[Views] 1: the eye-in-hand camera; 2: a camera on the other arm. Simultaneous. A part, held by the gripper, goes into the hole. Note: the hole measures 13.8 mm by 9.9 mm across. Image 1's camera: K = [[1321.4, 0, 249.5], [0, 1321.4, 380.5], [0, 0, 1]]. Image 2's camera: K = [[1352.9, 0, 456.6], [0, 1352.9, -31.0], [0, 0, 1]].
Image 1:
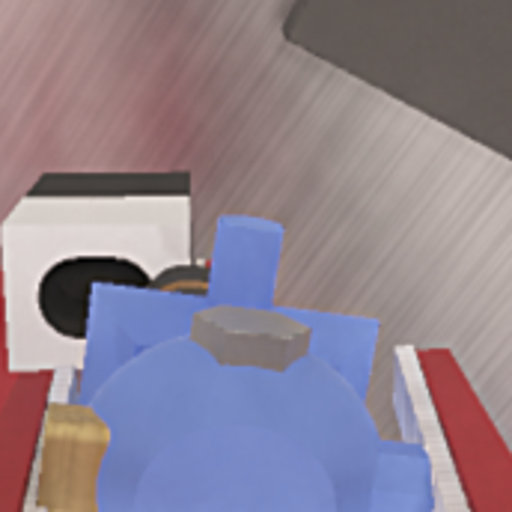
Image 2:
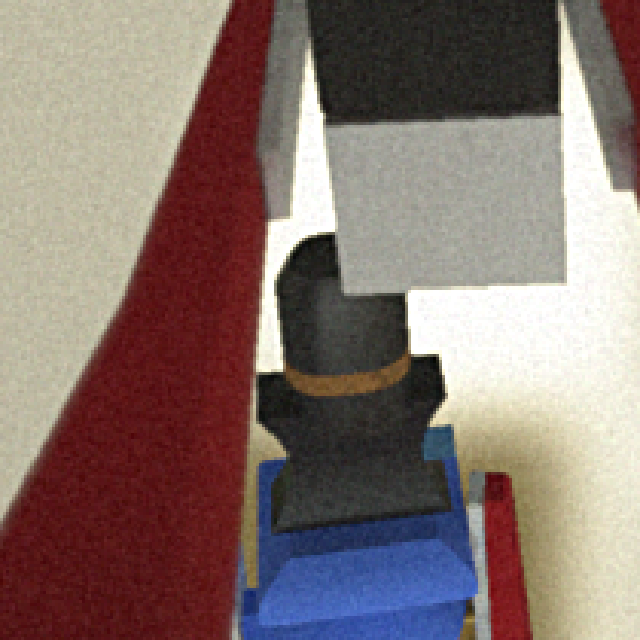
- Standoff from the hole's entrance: 2.3 mm
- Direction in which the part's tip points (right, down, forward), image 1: [-0.07, -0.30, 0.95]
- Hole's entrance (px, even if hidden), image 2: (457, 230)
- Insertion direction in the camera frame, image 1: [-0.03, -0.30, 0.95]
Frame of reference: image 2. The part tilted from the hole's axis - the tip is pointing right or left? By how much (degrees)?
Right, 2 degrees
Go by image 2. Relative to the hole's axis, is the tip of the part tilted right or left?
Right
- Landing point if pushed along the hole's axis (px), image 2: (336, 234)
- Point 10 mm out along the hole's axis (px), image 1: (89, 320)
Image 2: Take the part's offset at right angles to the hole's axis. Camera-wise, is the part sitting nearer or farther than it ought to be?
farther
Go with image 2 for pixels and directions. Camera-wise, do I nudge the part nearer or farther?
nearer
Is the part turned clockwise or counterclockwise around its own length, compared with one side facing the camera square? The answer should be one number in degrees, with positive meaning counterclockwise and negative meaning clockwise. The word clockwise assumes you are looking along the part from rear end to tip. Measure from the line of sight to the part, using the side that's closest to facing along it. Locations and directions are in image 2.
0
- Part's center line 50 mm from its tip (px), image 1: (226, 452)
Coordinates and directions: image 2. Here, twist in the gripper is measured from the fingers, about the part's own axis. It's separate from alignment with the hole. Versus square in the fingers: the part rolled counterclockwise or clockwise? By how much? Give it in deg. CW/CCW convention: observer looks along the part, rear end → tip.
Clockwise, 11 degrees
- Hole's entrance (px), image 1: (96, 298)
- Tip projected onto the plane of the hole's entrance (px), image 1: (201, 296)
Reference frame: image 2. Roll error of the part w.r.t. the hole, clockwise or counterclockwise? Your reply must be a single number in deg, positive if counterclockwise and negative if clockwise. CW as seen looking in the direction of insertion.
-9
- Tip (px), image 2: (338, 252)
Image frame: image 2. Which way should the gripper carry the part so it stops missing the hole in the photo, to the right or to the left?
It should carry it to the right.
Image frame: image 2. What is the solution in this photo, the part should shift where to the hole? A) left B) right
B
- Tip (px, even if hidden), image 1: (201, 301)
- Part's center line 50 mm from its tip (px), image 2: (367, 580)
